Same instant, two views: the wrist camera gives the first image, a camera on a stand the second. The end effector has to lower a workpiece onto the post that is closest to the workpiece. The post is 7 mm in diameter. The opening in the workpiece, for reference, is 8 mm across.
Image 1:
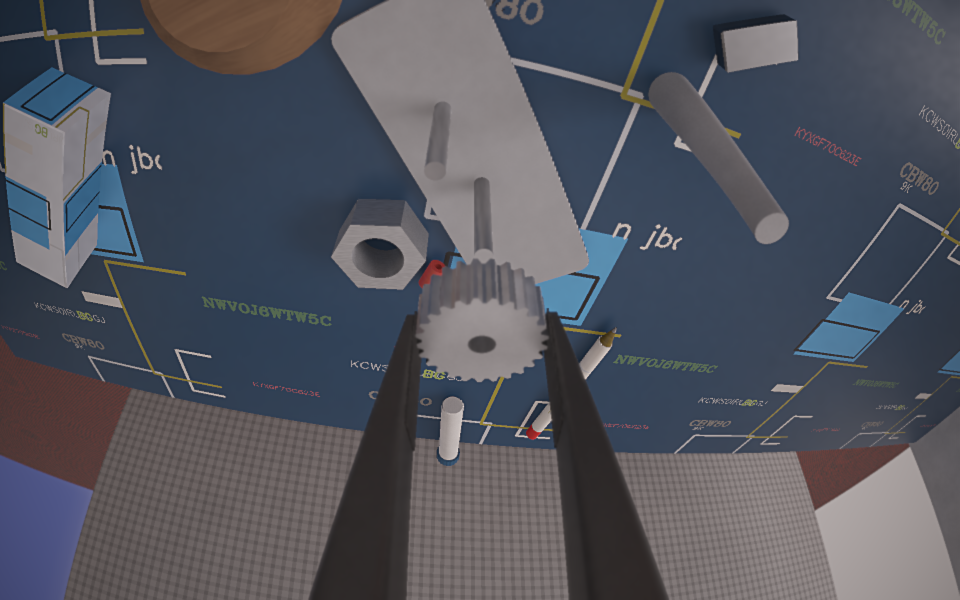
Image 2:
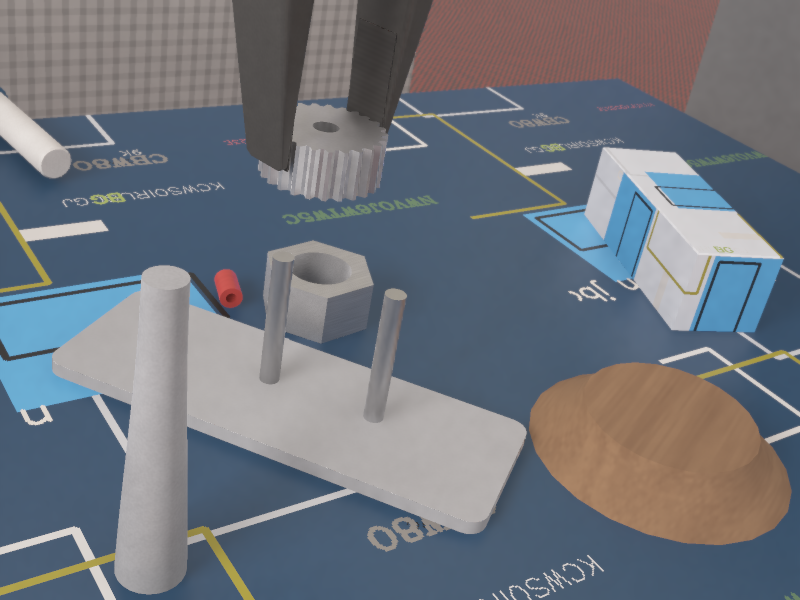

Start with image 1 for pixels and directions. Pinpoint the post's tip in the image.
(483, 256)

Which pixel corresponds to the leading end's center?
(481, 304)

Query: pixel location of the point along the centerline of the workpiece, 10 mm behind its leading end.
(481, 330)

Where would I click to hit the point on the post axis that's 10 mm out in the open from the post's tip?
(484, 275)

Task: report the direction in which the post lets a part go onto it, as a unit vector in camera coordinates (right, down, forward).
[-0.01, -0.72, 0.69]

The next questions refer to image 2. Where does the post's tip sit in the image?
(283, 256)

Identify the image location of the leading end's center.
(319, 173)

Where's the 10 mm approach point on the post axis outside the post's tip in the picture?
(286, 229)

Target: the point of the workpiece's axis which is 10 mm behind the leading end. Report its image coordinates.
(323, 143)

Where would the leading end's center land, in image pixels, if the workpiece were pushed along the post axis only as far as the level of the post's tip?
(307, 269)

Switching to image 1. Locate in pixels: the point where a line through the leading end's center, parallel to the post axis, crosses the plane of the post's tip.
(479, 235)

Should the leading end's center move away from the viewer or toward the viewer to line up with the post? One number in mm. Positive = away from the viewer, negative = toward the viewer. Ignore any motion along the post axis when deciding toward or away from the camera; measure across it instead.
9.9

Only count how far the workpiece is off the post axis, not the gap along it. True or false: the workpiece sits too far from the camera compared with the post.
False

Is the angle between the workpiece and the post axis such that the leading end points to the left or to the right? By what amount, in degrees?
0 deg

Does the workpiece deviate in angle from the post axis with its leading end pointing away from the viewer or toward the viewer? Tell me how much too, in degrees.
0 deg

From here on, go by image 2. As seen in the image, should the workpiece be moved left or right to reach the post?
Left

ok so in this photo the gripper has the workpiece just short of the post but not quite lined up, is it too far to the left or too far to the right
too far to the right
